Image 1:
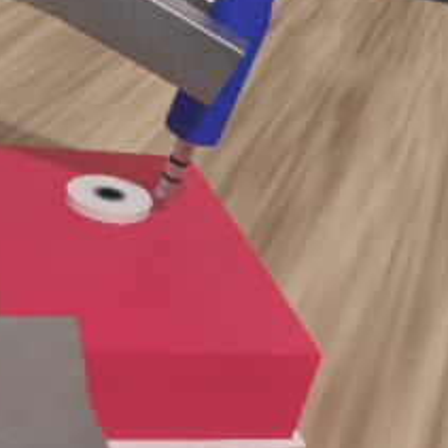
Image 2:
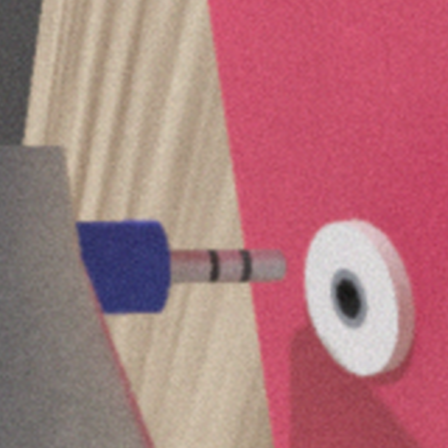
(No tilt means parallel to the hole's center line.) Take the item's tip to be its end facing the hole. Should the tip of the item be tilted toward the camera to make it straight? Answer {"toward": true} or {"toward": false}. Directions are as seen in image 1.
{"toward": true}
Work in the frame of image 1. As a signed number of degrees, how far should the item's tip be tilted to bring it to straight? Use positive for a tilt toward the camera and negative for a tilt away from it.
+5°
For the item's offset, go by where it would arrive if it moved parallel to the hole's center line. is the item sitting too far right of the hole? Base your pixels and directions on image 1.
yes
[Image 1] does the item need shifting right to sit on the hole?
no
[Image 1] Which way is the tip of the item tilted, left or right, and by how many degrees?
Left, 9 degrees
